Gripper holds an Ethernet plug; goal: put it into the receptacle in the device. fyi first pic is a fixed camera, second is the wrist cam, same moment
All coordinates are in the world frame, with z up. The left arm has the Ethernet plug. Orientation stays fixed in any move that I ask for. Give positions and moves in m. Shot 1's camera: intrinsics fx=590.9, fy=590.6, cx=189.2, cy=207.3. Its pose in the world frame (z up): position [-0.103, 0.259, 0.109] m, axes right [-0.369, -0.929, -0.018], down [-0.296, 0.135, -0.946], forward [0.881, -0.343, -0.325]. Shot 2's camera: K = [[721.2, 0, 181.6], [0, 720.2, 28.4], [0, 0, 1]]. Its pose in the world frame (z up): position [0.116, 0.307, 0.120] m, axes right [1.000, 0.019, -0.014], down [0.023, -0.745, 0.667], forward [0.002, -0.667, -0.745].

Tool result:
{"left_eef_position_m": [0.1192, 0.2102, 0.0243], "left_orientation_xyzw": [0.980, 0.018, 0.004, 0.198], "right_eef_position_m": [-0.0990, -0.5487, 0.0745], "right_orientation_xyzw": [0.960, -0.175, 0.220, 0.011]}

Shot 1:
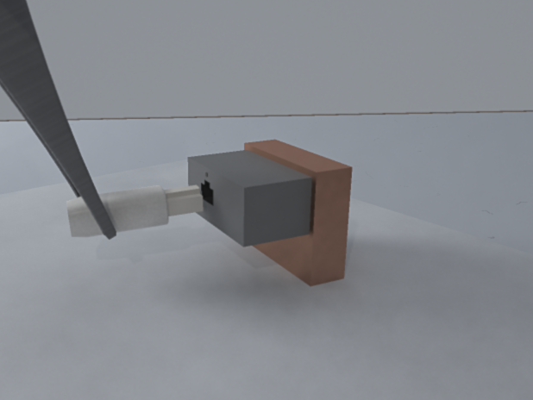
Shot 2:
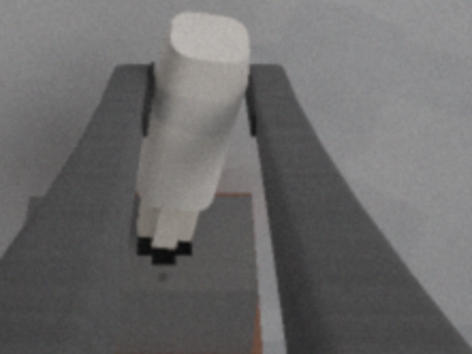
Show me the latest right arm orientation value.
[0.960, -0.175, 0.220, 0.011]

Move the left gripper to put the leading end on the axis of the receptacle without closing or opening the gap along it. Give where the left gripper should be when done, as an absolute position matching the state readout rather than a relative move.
[0.1192, 0.2102, 0.0259]
